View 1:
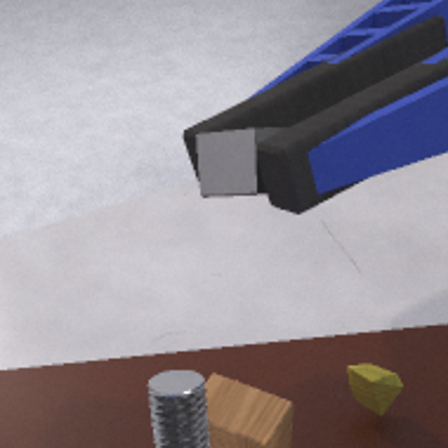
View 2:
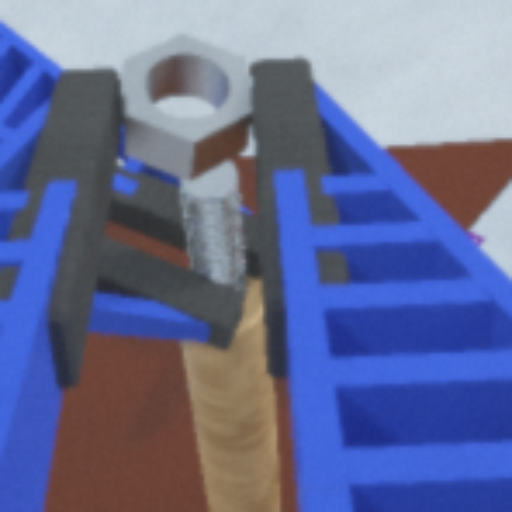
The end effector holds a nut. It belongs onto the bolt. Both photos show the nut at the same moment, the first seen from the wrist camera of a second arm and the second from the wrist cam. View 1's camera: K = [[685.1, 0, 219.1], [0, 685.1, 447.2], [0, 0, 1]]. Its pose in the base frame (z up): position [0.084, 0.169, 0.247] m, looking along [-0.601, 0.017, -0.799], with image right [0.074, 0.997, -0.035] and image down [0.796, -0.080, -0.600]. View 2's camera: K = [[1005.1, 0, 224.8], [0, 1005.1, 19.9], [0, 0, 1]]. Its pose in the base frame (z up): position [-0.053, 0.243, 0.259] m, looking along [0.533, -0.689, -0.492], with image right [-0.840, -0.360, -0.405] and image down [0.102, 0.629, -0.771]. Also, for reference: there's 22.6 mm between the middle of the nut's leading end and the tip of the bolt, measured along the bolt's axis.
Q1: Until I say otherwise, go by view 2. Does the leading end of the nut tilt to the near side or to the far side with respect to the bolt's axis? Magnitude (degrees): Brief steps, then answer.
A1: If it were straight, the nut would be seen about 43° from end-on
It's seen about 39° from end-on
Its tail end leans 43 - 39 = 4° to the near side, so its leading end points to the far side
=> Far side, 4°
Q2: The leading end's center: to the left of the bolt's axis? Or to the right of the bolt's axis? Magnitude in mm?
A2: Left, 2.2 mm
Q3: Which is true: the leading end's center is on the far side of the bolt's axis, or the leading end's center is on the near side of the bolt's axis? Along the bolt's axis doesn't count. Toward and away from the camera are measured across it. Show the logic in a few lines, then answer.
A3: View 2: leading end at [183, 127], bolt at [208, 176]
View 1: leading end at [253, 193], bolt at [176, 381]
Let g be the gap along the axis, d the offset away from view 2's camera, and s the offset to the right in view 2
s ≈ -2.2 mm
In view 2 it looks 5.5 mm out along the axis: 0.65 g + 0.76 d + 0.01 s = 5.5
In view 1 it looks 21.7 mm out along the axis: 0.9 g - 0.18 d + 0.39 s = 21.7
Solving: g = 22.6 mm, d = -12.1 mm
=> Near side
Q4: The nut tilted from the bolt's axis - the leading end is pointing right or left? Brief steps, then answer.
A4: Leading end at [183, 127]
10 mm back along its center line: [189, 63]
If it were straight, that would be at [175, 59]
The difference has a component of 14.0 px right
At about 9.96 px/mm, that's 14.0 / 9.96 = 1.4 mm
Its tail end leans asin(1.4 / 10) = 8° that way, so its leading end points left
=> Left
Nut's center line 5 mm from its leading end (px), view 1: [251, 148]
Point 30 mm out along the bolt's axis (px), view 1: [151, 137]
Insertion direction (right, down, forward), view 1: [0.06, 0.85, 0.52]
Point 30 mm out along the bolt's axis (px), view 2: [189, 1]
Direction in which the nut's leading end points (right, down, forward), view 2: [-0.09, 0.71, 0.70]
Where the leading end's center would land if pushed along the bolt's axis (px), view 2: [200, 253]
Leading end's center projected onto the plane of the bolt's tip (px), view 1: [259, 363]
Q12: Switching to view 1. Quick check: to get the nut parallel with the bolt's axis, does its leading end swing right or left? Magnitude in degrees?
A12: 0°
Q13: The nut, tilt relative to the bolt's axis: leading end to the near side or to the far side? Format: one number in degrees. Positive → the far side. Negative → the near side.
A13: -9
